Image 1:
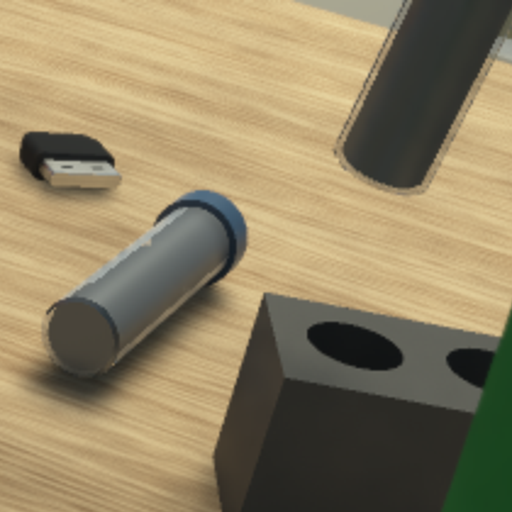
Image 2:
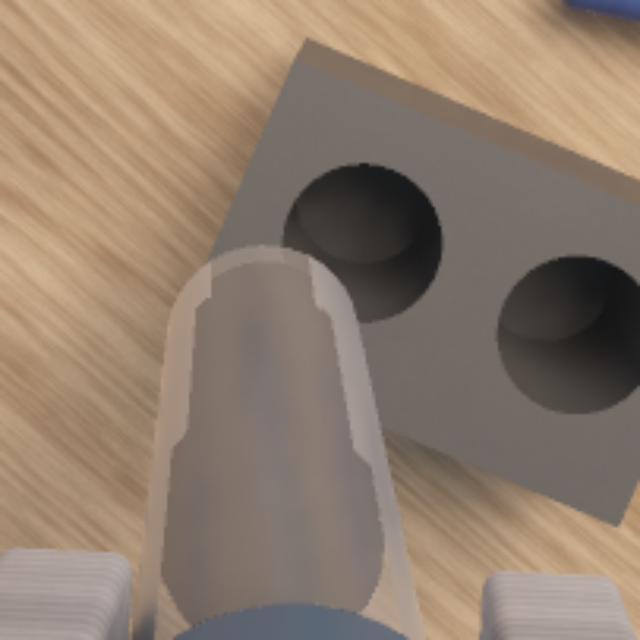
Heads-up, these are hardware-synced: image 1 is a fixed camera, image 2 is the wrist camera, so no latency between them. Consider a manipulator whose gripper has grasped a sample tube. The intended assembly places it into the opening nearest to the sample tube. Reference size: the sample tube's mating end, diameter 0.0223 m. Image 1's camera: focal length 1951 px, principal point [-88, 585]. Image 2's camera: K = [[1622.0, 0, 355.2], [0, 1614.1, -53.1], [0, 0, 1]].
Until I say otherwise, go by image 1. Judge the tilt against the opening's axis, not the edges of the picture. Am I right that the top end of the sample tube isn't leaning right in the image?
No

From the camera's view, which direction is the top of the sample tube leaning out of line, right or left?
Right

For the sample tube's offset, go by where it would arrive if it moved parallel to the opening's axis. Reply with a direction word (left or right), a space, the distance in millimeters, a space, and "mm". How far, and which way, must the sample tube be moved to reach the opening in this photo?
right 7.6 mm

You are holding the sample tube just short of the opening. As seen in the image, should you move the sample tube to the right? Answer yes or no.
Yes

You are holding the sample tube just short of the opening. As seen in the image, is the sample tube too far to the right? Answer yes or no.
No

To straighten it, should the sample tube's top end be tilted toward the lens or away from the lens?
Away from the lens, 2 degrees.

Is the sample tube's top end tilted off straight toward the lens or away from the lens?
Toward the lens, 2 degrees.

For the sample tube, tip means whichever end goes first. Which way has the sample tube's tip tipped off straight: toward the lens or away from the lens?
Away from the lens, by 2°.

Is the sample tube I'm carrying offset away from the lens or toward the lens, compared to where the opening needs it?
It's offset toward the lens.

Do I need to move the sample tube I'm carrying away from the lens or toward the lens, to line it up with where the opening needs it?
I need to move it away from the lens.
